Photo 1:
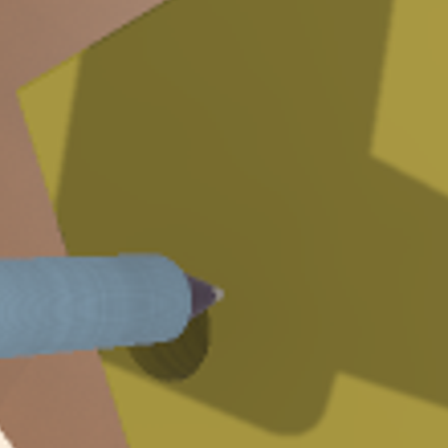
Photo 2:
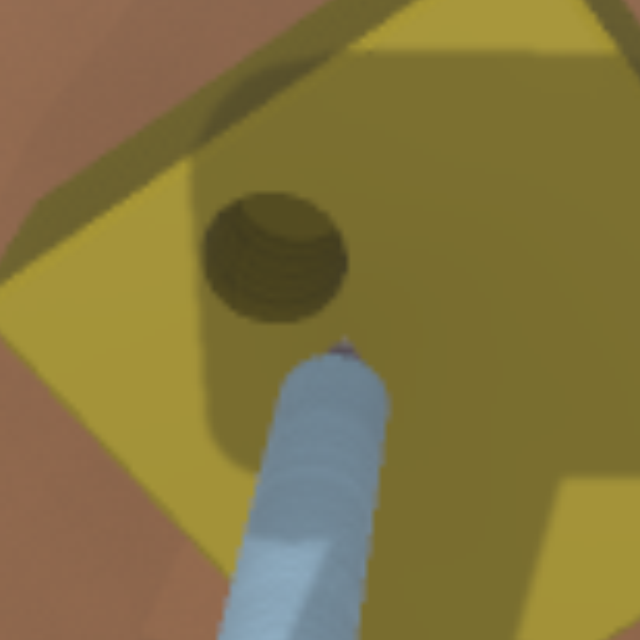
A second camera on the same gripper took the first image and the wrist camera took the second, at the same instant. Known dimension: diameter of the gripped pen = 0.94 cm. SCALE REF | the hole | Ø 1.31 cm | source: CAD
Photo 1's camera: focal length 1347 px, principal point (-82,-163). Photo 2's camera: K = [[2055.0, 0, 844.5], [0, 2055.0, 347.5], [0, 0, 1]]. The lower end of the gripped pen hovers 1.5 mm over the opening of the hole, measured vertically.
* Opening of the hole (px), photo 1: (164,325)
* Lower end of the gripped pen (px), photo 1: (220,294)
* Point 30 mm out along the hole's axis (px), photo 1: (7,338)
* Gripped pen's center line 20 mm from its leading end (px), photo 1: (121,300)
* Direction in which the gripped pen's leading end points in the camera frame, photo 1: [0.70, 0.20, 0.69]
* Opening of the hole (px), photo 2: (274,259)
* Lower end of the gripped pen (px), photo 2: (345,343)
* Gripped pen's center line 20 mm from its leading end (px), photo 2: (327,436)
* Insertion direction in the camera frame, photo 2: [-0.14, -0.40, 0.91]
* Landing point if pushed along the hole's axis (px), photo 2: (346,336)
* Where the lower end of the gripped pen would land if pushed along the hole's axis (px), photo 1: (227,293)
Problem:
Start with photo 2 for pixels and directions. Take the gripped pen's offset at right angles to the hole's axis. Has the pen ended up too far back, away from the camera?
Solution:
Yes
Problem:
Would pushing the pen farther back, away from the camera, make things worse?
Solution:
Yes
